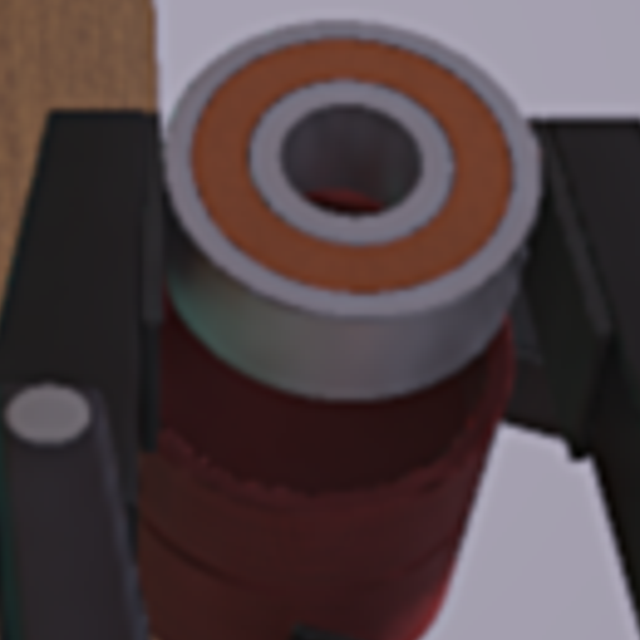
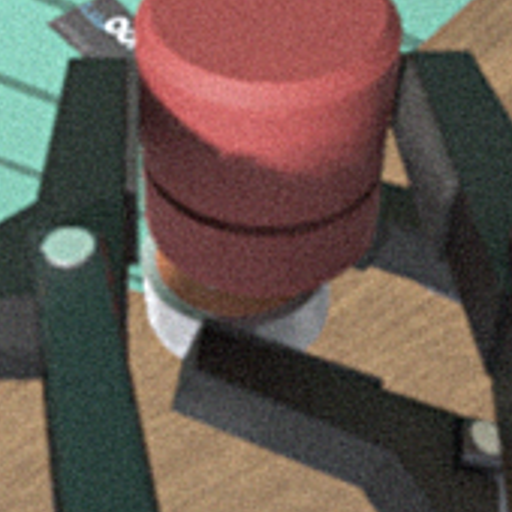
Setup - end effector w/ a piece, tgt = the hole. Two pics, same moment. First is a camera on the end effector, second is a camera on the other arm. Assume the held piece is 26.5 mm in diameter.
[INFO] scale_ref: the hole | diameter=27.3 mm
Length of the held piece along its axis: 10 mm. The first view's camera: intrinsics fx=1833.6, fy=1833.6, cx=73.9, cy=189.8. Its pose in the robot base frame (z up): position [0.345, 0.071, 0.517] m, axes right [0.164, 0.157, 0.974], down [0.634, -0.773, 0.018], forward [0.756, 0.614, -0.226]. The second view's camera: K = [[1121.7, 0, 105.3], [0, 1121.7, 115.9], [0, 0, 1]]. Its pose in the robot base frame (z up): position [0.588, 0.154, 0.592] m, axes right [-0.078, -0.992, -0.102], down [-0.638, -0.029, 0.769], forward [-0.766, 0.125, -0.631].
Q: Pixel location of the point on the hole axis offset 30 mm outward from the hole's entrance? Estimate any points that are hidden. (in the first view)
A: x=345, y=69

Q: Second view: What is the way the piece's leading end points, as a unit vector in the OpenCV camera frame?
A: [-0.11, -0.75, -0.66]

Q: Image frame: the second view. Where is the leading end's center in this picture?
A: x=235, y=252

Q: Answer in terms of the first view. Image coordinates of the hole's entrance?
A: x=308, y=334

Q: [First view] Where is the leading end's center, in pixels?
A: x=337, y=243

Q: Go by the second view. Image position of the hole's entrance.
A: x=258, y=208

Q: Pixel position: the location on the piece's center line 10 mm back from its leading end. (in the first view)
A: x=350, y=162

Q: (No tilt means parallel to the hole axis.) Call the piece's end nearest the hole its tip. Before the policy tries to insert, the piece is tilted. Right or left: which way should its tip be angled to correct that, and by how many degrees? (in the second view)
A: Right, 3 degrees

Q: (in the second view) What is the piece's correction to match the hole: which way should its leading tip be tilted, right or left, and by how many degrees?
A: Right, 3 degrees

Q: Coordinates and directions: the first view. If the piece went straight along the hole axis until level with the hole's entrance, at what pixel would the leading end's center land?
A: x=328, y=303

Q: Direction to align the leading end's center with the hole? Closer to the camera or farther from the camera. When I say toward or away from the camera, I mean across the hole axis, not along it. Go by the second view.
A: Farther

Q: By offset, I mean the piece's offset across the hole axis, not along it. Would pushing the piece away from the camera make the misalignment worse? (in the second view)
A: No

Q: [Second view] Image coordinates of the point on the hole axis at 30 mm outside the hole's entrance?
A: x=253, y=342

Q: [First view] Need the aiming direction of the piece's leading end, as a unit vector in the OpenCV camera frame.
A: [0.02, 0.59, 0.81]

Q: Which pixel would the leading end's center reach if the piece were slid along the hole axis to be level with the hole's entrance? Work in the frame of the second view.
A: x=236, y=214

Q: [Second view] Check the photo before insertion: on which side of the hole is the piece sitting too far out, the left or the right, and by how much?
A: The left, 3.0 mm

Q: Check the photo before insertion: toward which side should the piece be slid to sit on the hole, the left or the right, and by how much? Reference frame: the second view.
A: The right, 3.0 mm

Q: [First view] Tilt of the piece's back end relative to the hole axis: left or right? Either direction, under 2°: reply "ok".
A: ok
